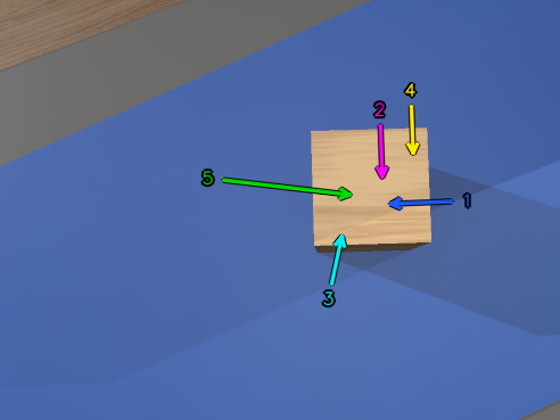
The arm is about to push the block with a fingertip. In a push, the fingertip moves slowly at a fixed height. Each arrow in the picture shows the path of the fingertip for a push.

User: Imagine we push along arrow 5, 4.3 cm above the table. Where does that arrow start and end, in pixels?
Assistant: From (224, 180) to (349, 194)

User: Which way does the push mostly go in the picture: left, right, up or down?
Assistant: right

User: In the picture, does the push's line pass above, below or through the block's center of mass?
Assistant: Through it

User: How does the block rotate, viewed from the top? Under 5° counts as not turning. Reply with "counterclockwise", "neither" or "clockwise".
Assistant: neither
